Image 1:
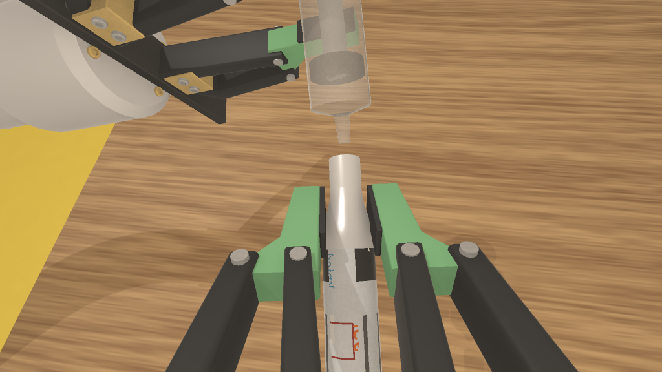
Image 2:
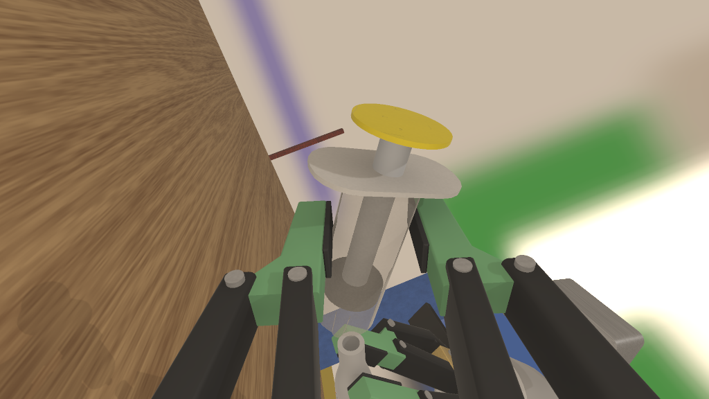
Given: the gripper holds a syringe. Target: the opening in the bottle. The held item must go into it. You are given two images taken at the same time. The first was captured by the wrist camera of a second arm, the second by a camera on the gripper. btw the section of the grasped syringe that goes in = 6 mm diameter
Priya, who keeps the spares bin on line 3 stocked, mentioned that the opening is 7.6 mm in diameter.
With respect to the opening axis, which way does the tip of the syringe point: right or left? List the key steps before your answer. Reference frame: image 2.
Tip at (337, 332)
50 mm back along its center line: (366, 237)
If it were straight, that would be at (327, 235)
The difference has a component of 38.9 px right
At about 2.97 px/mm, that's 38.9 / 2.97 = 13.1 mm
Its tail end leans asin(13.1 / 50) = 15° that way, so its tip points left
Final answer: left
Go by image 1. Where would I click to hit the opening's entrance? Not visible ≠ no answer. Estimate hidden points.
(344, 159)
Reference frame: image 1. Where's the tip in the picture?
(344, 142)
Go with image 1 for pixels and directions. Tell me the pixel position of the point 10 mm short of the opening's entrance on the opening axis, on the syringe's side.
(343, 134)
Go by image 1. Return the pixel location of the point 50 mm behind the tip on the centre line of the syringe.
(331, 14)
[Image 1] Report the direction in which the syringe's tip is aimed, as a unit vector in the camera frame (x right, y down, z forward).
[0.10, 0.99, 0.04]
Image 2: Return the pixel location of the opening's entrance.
(350, 343)
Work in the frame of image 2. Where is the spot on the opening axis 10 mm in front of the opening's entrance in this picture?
(349, 327)
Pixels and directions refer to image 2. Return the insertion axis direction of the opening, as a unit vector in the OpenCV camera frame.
[0.04, 0.85, 0.52]
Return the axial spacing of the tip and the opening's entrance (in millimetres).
8.4 mm
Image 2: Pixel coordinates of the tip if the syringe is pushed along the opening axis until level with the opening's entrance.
(338, 345)
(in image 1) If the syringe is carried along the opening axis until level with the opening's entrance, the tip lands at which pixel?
(345, 163)
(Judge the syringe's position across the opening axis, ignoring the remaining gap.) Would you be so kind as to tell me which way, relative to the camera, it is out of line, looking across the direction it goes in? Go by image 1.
Away from the camera
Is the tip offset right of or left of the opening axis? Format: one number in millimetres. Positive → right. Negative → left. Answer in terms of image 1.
+0.4
